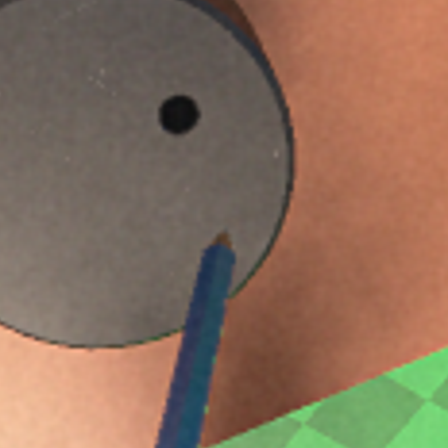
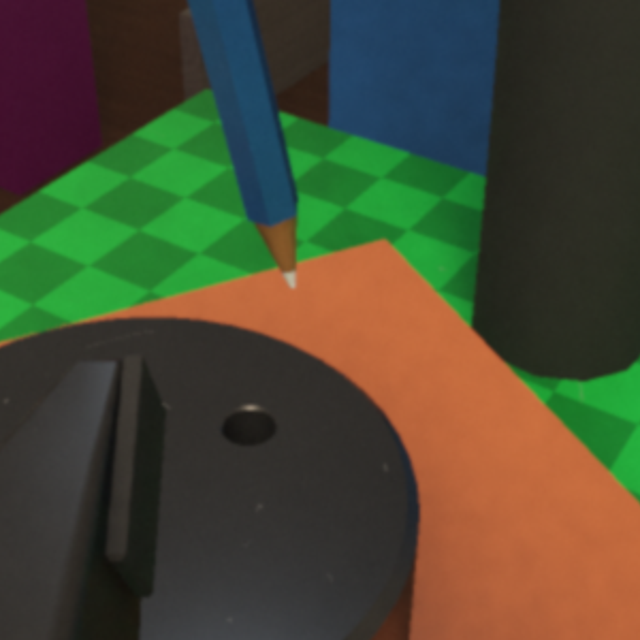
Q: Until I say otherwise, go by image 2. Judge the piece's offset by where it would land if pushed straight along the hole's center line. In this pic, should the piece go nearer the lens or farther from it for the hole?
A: Farther
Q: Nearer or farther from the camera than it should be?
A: nearer
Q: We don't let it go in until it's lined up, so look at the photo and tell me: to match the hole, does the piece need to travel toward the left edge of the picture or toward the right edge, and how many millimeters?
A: Toward the left edge, 6.6 mm
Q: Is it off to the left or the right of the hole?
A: right
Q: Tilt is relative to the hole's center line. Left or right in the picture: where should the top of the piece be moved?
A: Right
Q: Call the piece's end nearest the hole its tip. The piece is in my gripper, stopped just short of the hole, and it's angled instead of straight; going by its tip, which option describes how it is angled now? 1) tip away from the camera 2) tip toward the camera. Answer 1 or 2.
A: 1
